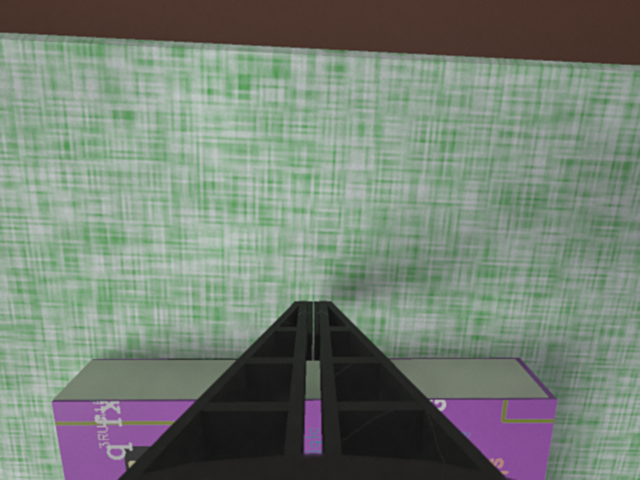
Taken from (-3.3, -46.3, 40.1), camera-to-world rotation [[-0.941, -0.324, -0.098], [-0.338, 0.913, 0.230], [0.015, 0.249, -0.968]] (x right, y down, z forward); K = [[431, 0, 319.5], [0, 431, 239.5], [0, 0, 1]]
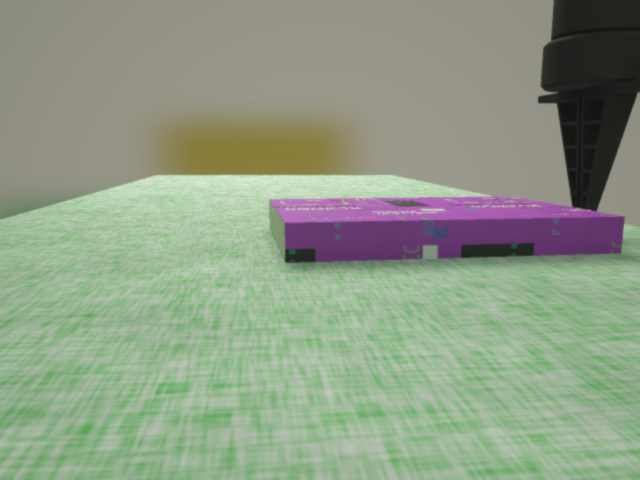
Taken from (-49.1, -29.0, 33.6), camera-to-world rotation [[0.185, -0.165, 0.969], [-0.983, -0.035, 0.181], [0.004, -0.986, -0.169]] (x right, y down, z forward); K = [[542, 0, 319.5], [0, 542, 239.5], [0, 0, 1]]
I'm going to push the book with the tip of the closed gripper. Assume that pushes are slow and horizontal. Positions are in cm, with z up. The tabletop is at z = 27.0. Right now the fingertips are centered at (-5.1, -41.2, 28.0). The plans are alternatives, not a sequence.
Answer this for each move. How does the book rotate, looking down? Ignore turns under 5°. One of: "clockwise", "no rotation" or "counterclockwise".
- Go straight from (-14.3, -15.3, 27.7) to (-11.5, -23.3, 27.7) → no rotation
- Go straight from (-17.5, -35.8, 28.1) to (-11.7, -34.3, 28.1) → counterclockwise
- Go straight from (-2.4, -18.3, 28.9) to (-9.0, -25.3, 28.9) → counterclockwise
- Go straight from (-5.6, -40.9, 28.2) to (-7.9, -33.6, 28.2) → no rotation
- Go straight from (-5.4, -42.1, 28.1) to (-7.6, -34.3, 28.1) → no rotation
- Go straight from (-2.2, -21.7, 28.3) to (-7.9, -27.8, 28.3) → no rotation
